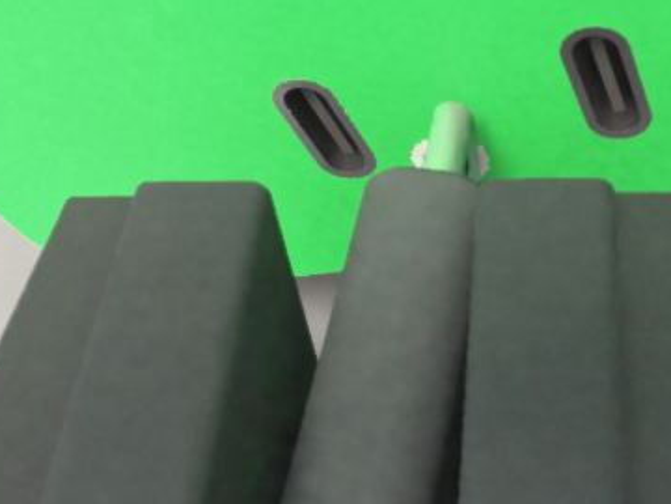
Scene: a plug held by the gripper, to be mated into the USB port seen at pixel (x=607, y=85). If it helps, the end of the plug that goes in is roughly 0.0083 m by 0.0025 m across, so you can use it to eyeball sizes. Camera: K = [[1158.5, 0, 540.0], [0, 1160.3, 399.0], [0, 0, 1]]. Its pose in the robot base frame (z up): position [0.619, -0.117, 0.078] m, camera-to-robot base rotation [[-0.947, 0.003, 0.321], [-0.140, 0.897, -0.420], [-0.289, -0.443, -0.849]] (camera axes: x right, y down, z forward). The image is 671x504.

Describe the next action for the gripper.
Tilt the plug's back end 5° right and 2° toward the camera, pivoting on its leading end. Turn it 16° counterclockwise, as seen from its back end. Shift the plug 9.0 mm right and 6.0 mm toward the camera. Then slide it straight in.
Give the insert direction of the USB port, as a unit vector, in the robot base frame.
[0.09, -1.00, 0.00]
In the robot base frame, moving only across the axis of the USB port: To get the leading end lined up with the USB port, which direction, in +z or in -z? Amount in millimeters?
2.5 mm +z
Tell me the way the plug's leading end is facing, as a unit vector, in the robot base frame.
[-0.01, -1.00, 0.00]
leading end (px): (459, 140)
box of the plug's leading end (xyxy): [436, 98, 481, 178]
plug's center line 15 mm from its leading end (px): (413, 342)
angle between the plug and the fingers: 14°
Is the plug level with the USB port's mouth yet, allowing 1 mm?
yes
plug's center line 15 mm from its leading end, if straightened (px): (436, 341)
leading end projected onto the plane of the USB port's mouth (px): (459, 136)
